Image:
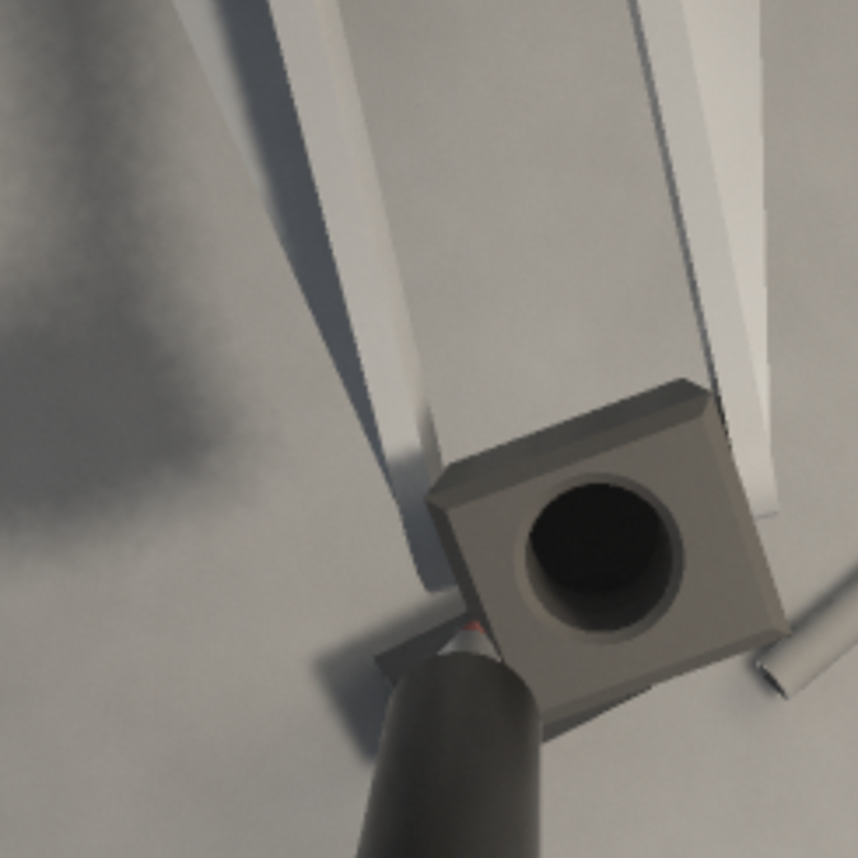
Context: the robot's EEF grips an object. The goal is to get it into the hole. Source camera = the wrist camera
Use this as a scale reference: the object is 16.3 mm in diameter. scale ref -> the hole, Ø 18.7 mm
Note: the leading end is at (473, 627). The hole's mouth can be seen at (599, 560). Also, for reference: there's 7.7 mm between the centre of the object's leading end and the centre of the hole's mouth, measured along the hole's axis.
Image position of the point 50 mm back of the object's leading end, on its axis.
(455, 797)
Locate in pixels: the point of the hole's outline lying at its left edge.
(525, 561)
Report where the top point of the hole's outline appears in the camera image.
(598, 484)
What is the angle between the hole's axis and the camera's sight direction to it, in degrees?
8°
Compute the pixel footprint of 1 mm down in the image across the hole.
8.0
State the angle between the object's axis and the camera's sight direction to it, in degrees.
19°
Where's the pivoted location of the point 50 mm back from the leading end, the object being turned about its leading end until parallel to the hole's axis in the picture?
(449, 718)
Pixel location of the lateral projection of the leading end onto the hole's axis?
(601, 569)
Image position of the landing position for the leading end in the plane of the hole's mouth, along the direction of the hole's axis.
(476, 616)
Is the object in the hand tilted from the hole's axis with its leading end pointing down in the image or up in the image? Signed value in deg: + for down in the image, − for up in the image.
-9
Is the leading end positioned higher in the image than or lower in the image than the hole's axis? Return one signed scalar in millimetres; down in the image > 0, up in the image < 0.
7
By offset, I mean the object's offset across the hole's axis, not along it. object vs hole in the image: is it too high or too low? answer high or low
low
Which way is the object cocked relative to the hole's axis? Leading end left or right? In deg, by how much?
0°
